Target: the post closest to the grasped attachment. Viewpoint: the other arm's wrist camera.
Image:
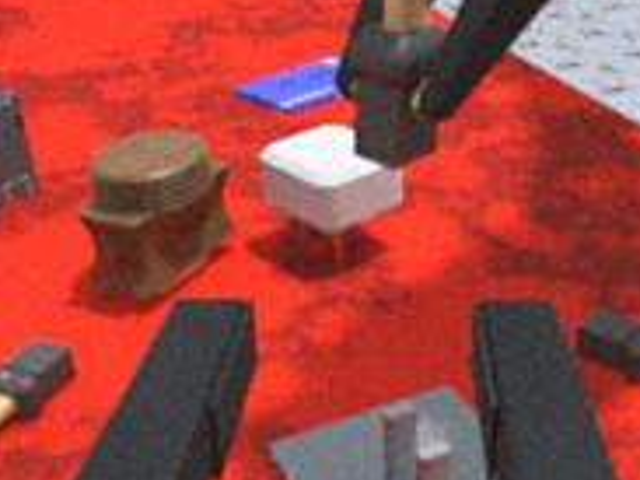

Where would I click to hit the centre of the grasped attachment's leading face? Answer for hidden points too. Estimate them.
(394, 153)
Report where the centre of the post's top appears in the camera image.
(398, 409)
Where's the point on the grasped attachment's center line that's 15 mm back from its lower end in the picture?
(400, 82)
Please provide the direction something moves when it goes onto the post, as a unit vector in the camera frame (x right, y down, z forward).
[0.03, 0.84, 0.55]
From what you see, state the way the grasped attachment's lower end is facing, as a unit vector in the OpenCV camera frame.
[-0.07, 0.84, 0.54]
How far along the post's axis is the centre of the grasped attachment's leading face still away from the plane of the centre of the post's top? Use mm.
66.7 mm
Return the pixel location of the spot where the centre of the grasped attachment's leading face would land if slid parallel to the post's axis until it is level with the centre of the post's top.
(402, 414)
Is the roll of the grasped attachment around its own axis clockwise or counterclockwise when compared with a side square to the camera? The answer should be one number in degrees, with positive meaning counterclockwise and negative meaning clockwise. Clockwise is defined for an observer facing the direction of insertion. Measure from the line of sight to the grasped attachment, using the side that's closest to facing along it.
-35
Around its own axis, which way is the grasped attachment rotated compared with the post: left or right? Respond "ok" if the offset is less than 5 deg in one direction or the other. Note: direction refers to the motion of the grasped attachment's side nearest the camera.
right
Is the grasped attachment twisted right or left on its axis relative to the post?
right
